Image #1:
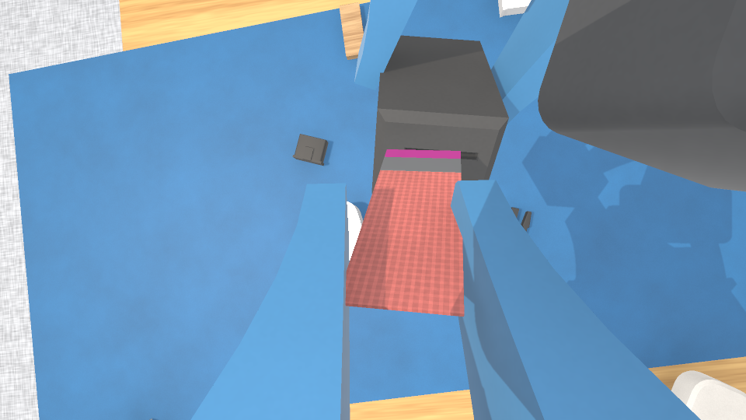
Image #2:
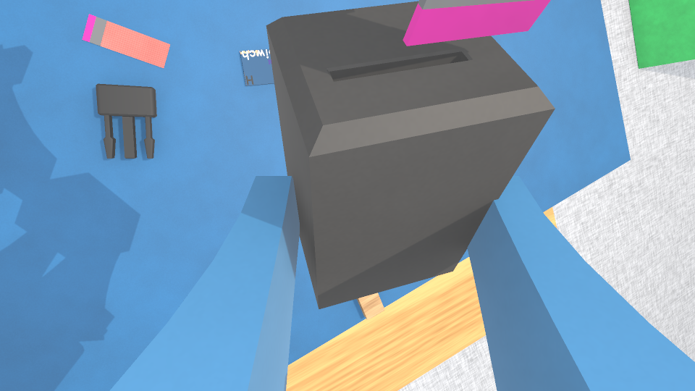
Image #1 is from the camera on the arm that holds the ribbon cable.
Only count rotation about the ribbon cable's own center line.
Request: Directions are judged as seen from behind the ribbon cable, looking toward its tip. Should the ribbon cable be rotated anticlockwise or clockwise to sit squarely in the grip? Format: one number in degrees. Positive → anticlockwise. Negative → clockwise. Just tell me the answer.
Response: -3

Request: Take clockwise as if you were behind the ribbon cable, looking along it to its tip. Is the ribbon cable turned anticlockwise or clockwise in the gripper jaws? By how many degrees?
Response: 3° anticlockwise
